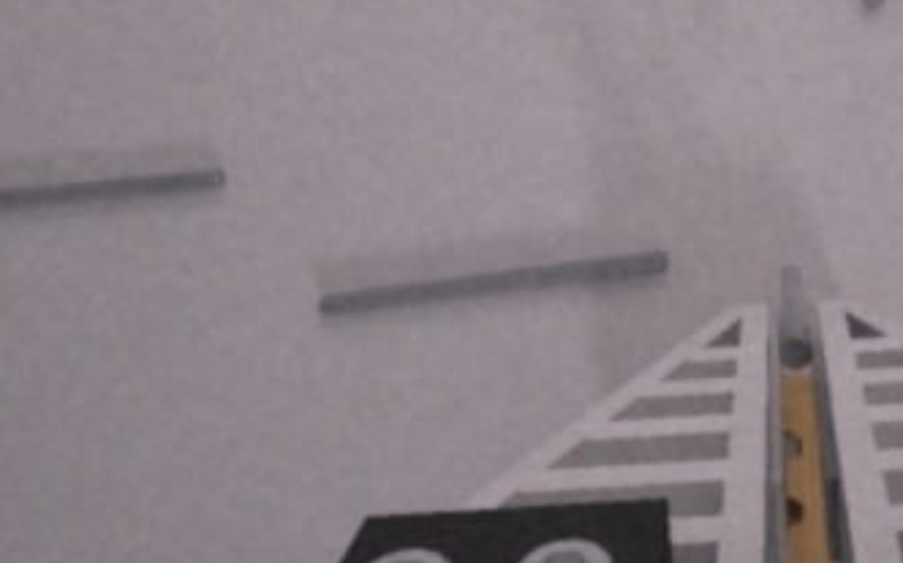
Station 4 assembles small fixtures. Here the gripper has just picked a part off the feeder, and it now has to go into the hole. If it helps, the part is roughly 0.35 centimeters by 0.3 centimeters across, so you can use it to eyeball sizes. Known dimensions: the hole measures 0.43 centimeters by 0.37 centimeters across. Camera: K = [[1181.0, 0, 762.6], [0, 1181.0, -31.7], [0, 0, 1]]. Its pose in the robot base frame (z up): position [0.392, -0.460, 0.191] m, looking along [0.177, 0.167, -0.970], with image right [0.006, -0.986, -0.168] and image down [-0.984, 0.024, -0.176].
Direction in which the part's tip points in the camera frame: [0.02, 0.13, 0.99]
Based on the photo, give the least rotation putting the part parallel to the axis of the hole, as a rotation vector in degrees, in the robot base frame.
[-9, 3, 0]
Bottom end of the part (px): (790, 274)
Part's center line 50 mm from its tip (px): (794, 335)
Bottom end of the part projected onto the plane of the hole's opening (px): (791, 274)
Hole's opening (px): (790, 512)
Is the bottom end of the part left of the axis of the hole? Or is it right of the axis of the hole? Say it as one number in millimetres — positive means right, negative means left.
0
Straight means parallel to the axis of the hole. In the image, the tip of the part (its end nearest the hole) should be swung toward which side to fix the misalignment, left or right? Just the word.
right
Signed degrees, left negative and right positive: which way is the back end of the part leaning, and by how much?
+9°
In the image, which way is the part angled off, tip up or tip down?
Tip up
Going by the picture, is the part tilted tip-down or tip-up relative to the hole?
tip-up
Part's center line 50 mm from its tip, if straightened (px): (720, 311)
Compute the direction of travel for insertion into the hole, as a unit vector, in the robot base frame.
[0.00, 0.00, -1.00]
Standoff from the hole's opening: 0 mm
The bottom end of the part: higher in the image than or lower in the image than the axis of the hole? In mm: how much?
Higher, 32 mm
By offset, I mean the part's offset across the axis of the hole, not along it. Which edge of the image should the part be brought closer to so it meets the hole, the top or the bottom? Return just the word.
bottom
